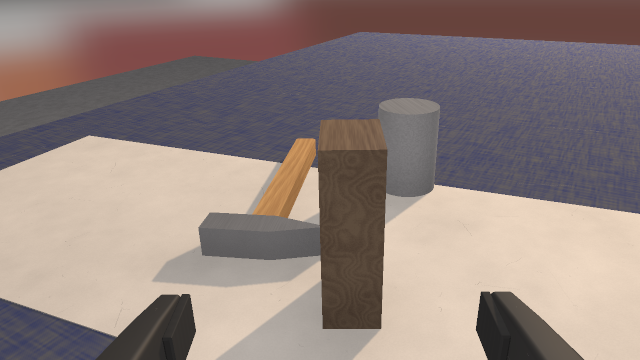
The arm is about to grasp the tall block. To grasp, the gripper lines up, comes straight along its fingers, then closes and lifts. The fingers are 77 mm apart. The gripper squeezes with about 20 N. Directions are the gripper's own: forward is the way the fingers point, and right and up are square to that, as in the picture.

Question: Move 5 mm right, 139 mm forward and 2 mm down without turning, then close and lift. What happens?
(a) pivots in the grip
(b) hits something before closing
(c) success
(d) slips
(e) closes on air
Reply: c
